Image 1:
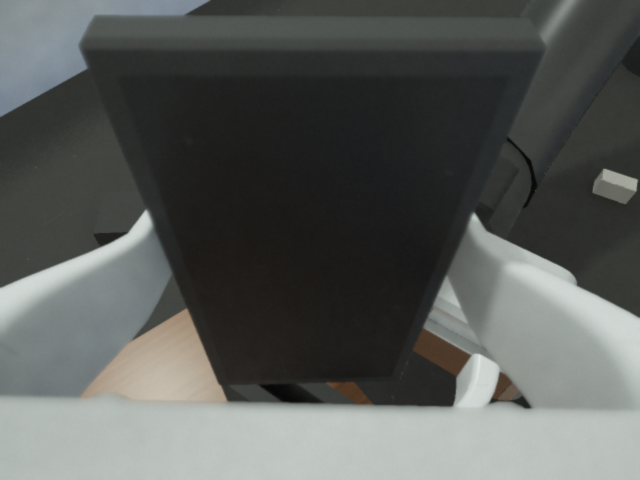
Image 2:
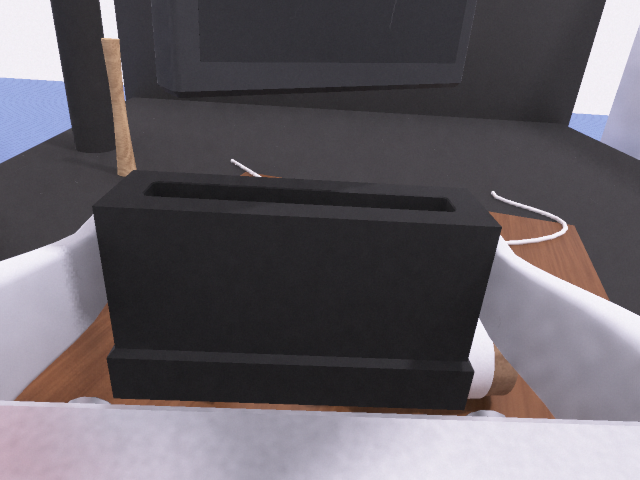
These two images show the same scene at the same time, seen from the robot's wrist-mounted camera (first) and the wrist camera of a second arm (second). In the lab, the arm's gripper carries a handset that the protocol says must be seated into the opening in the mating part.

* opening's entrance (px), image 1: (315, 410)
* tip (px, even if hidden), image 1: (309, 373)
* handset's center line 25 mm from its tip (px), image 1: (310, 342)
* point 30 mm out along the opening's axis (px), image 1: (316, 382)
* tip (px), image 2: (335, 88)
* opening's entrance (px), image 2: (302, 196)
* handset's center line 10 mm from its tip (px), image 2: (340, 29)
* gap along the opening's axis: 22.8 mm
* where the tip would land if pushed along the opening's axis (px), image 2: (327, 203)
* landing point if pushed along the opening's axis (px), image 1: (309, 394)

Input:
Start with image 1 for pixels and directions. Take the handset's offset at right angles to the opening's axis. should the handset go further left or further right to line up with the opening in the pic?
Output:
further right

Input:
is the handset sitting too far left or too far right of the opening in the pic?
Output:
too far left

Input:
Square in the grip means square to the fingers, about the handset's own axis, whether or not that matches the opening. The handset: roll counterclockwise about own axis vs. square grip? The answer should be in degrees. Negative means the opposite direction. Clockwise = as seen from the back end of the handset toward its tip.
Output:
3

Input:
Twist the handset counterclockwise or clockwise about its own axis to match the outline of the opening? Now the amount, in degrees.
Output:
35° clockwise

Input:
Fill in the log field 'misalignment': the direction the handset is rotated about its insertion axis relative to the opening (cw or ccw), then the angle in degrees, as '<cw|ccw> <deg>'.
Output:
ccw 35

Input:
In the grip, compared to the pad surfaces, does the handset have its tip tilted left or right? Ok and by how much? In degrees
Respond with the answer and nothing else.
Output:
0°

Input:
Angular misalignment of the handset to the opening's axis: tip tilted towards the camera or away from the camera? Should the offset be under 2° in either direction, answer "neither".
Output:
neither

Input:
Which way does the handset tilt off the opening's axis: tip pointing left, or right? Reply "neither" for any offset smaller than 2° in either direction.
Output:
neither

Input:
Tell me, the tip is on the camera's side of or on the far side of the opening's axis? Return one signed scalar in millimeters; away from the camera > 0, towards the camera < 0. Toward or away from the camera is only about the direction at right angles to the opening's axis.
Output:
5.9

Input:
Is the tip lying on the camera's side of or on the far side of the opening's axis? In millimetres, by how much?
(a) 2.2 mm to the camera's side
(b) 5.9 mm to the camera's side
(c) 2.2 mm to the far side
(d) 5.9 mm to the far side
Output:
d

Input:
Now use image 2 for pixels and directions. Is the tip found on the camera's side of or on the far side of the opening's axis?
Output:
camera's side

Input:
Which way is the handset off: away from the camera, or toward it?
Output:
toward

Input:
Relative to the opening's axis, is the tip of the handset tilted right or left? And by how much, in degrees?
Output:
1° left
